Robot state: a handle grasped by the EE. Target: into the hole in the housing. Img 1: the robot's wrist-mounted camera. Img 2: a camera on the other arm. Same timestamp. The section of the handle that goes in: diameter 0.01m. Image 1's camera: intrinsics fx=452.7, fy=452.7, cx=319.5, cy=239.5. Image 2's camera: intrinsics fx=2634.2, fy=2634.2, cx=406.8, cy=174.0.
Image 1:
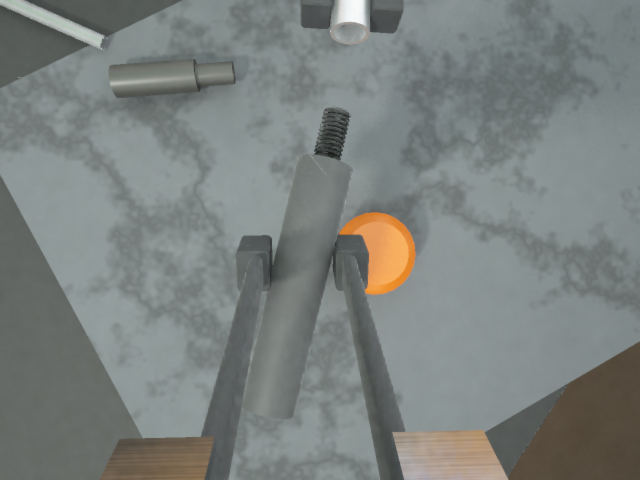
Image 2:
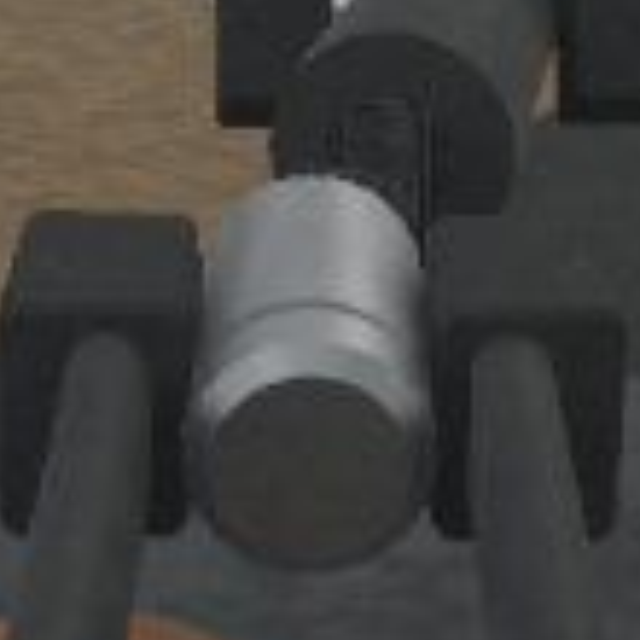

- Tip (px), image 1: (337, 112)
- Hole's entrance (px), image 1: (349, 33)
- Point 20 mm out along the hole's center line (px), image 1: (347, 88)
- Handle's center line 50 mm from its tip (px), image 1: (305, 249)
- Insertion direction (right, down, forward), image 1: [0.05, -0.99, 0.12]
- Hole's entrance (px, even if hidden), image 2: (311, 278)
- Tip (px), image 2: (349, 233)
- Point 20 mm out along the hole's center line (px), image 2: (313, 174)
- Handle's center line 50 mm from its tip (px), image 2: (442, 49)
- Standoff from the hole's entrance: 26.0 mm
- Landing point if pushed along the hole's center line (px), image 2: (353, 375)
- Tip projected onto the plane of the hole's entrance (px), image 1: (340, 43)
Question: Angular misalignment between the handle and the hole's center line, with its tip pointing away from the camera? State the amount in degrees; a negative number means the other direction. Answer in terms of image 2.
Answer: -1
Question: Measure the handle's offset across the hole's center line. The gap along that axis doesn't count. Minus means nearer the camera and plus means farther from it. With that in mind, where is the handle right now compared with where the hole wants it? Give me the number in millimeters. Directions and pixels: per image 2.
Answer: +6.6 mm
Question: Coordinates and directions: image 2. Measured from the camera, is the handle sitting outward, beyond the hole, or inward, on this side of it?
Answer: Outward
